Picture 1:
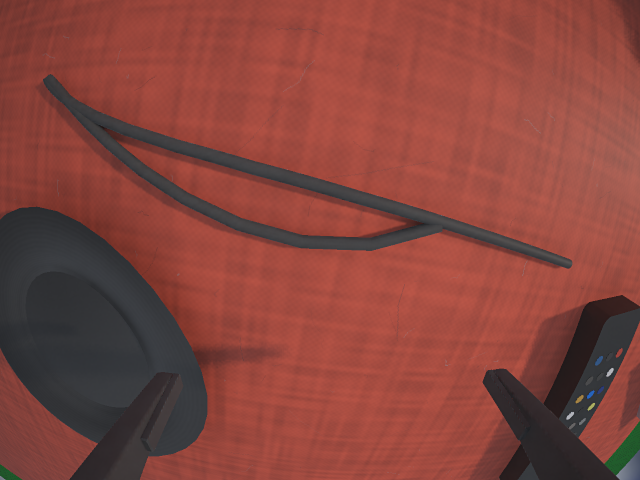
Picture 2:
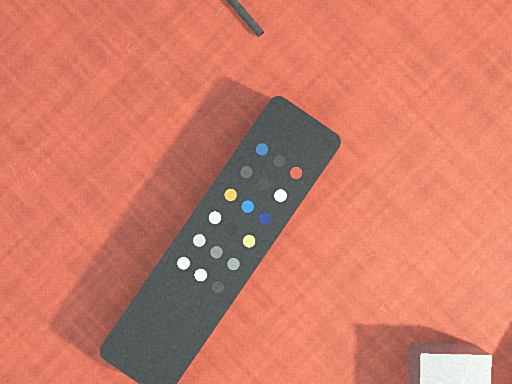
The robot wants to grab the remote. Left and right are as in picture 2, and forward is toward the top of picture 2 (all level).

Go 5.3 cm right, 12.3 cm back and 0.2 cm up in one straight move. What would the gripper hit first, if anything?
Nothing
